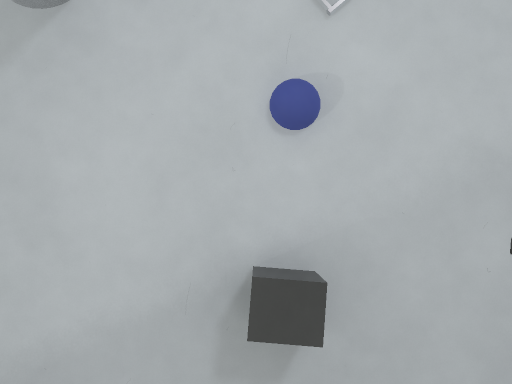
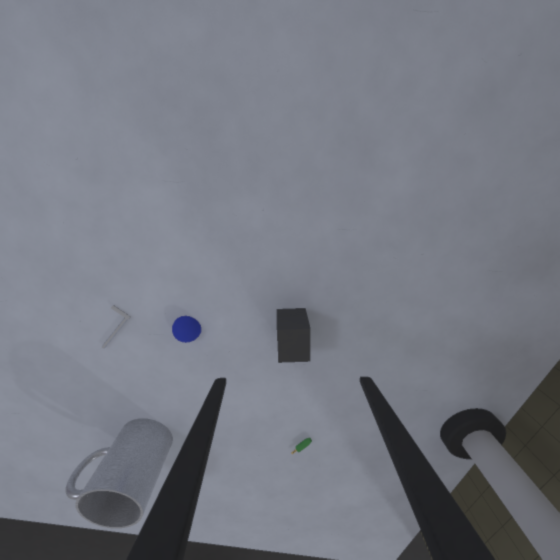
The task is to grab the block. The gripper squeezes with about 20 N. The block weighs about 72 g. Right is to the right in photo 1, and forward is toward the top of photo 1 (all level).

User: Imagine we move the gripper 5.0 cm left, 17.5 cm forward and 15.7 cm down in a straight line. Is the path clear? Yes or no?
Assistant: No
